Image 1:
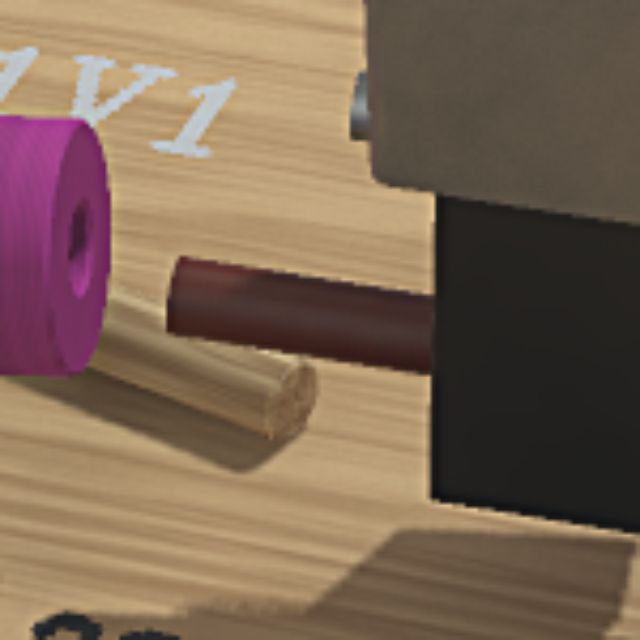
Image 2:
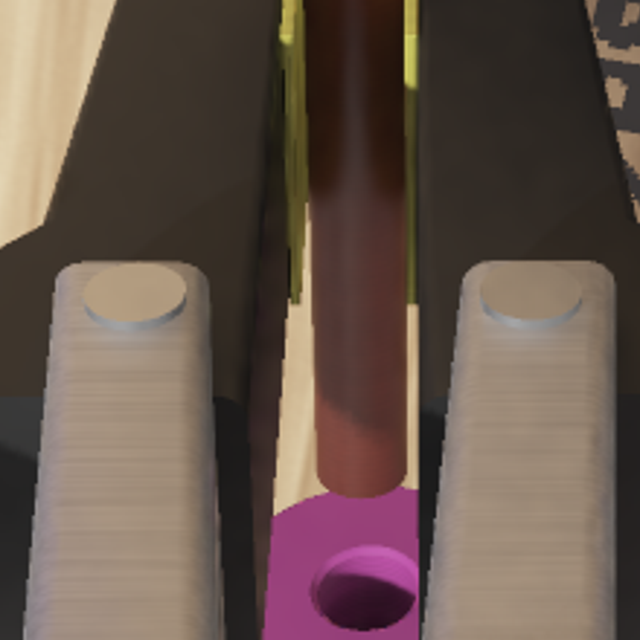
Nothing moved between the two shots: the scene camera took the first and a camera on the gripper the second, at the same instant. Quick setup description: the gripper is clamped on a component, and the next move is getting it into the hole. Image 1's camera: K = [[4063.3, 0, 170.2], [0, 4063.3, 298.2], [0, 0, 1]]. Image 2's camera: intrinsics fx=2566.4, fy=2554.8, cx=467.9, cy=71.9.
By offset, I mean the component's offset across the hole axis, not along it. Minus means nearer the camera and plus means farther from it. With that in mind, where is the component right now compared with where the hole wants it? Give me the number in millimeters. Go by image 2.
+4.4 mm
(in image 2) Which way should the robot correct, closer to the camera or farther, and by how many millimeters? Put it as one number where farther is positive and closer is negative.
-4.4 mm
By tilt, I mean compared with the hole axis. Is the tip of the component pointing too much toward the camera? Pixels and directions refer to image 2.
Yes
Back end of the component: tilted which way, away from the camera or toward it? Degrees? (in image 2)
Away from the camera, 6°
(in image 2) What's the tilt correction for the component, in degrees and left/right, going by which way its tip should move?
4° right
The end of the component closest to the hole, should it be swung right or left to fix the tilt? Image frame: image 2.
It should be swung right.
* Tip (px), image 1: (175, 295)
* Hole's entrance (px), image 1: (81, 247)
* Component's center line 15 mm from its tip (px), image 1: (367, 325)
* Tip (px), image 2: (361, 469)
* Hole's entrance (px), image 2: (366, 587)
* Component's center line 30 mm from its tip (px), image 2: (355, 83)
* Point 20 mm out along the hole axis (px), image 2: (345, 369)
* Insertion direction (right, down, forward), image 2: [0.04, 0.80, 0.60]
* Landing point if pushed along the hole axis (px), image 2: (368, 539)
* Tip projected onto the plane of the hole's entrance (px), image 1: (89, 292)
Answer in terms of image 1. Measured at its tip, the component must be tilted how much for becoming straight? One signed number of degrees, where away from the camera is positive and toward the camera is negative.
+2°
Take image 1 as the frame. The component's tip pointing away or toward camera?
toward
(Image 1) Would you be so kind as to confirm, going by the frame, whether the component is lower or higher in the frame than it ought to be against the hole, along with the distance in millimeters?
Lower, 3.4 mm
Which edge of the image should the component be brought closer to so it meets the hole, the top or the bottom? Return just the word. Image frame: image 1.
top
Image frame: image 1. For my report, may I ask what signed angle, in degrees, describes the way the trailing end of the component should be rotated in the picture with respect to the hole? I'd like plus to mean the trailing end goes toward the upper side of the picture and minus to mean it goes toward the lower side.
+7°
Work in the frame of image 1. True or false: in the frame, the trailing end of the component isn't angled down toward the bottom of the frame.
False
